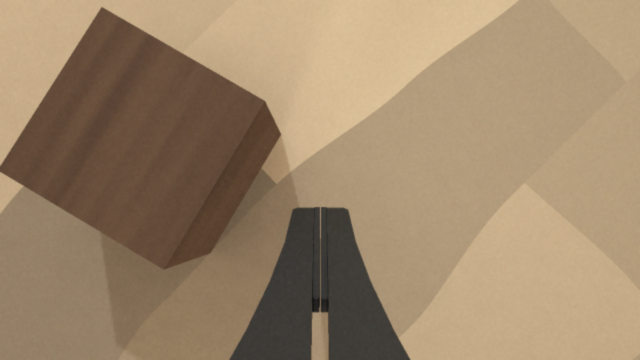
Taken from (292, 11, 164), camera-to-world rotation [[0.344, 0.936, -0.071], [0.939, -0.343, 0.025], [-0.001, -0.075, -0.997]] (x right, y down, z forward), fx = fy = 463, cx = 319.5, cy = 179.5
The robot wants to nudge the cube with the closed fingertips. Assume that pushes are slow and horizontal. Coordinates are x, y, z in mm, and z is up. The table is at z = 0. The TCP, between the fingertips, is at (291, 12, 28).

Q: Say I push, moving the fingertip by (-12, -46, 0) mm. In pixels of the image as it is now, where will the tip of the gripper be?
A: (157, 229)

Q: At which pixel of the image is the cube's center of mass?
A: (164, 149)

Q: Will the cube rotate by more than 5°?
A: Yes
